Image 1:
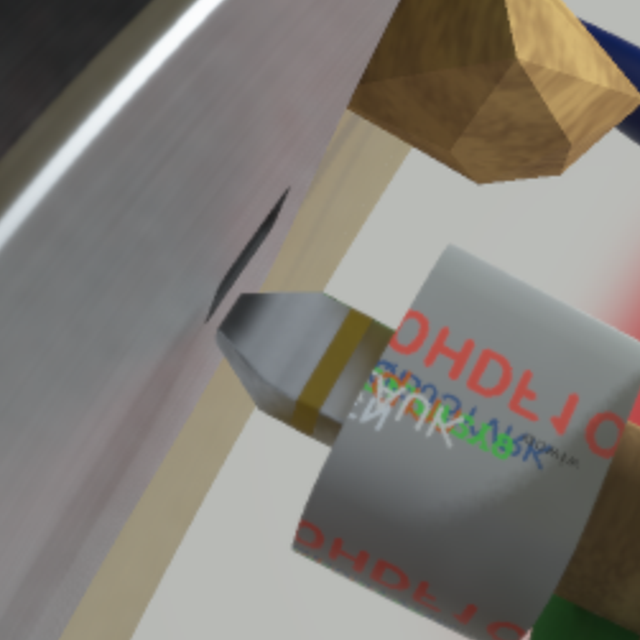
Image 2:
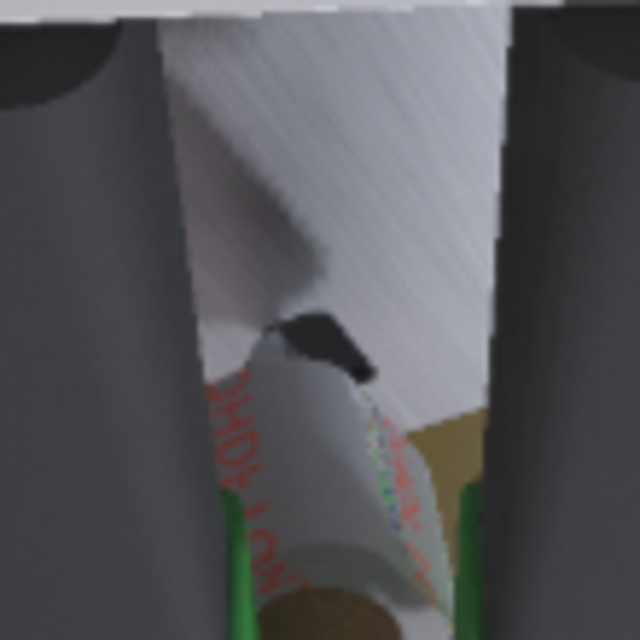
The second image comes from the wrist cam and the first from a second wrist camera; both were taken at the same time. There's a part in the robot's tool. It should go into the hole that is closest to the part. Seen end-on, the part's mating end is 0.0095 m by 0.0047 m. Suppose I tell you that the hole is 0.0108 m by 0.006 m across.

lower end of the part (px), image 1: [228, 317]
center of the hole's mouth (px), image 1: [247, 253]
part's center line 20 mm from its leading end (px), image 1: [456, 436]
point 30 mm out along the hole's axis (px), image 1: [570, 448]
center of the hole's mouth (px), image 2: [320, 355]
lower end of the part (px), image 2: [278, 345]
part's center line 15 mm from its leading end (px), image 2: [302, 482]
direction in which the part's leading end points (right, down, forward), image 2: [-0.15, -0.88, 0.46]
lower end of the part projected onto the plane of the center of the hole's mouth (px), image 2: [277, 332]
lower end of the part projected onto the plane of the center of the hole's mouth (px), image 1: [213, 308]
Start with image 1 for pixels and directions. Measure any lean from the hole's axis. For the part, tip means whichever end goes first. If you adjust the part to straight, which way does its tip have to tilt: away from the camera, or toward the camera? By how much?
Toward the camera, 5.5 degrees
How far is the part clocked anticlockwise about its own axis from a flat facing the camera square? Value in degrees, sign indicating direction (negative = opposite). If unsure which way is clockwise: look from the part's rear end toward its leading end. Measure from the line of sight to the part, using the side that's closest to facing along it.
-30.2
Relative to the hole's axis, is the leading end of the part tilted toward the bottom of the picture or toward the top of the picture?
down
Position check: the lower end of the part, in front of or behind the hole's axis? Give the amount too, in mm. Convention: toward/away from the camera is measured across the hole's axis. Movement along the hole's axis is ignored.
1.0 mm in front
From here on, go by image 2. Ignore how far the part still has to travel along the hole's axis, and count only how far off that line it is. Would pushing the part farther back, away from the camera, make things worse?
No
